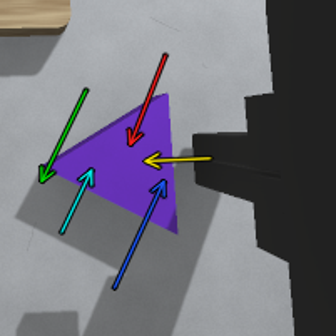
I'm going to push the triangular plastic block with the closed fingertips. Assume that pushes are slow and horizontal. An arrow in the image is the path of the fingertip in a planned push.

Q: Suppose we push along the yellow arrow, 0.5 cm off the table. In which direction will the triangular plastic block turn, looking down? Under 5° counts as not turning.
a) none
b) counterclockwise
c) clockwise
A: a
